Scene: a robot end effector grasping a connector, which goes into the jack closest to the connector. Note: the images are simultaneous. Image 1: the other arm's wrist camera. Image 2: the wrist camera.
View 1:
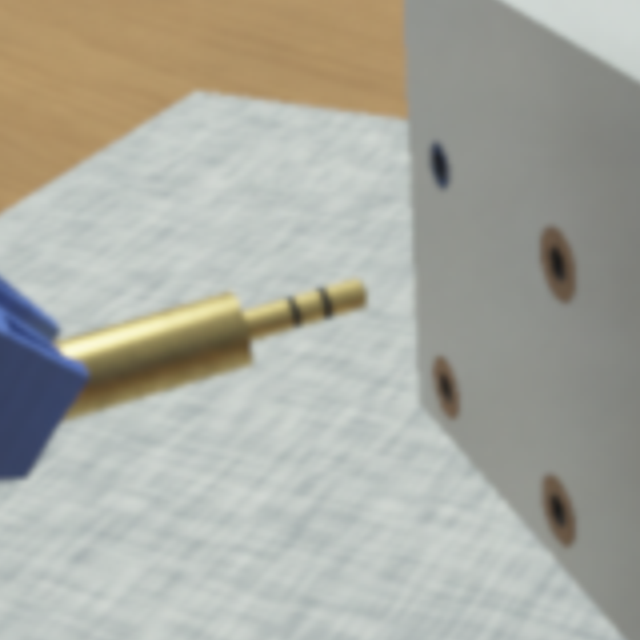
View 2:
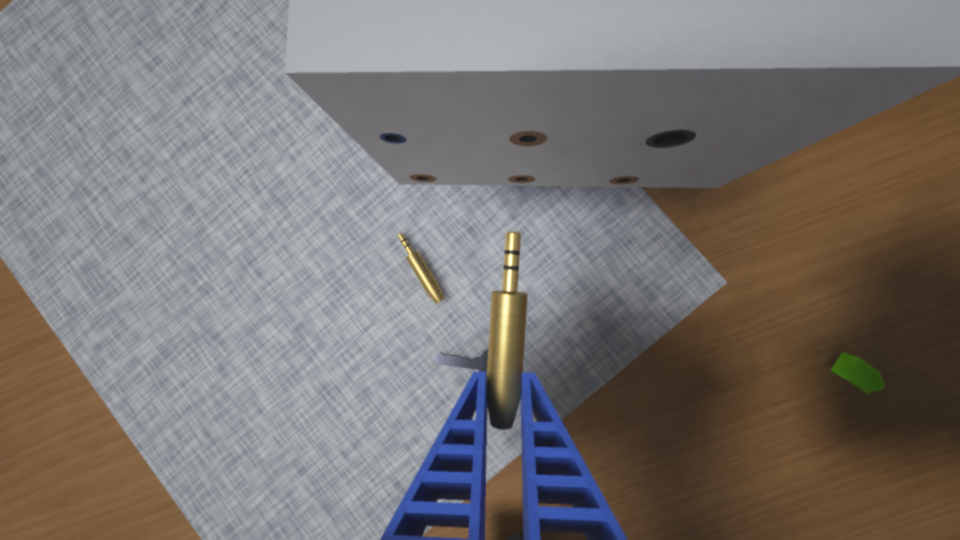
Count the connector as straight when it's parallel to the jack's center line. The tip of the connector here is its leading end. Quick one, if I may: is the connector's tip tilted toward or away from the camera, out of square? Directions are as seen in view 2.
Toward

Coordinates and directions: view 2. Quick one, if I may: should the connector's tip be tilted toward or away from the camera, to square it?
Away

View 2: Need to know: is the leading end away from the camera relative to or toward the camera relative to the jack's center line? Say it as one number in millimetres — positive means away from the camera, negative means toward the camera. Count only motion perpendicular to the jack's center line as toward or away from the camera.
-0.3

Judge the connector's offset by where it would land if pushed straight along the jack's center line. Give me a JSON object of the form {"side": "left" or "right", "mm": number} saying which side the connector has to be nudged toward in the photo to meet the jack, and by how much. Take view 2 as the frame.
{"side": "right", "mm": 2.8}

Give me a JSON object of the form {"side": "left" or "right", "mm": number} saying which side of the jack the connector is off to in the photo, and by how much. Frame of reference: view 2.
{"side": "left", "mm": 2.8}

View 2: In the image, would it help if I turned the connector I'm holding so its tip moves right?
No
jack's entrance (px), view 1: (558, 264)
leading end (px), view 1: (364, 292)
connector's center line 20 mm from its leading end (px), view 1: (186, 344)
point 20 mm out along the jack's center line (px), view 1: (389, 301)
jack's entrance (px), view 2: (528, 138)
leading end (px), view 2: (513, 231)
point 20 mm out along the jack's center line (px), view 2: (525, 224)
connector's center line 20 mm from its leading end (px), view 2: (508, 318)
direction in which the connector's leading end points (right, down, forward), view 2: [0.06, -1.00, -0.06]
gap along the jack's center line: 21.7 mm
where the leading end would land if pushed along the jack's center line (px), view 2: (516, 138)
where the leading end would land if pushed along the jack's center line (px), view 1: (546, 252)

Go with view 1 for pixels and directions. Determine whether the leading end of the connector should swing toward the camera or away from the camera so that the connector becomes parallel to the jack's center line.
away

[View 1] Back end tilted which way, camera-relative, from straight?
Away from the camera.
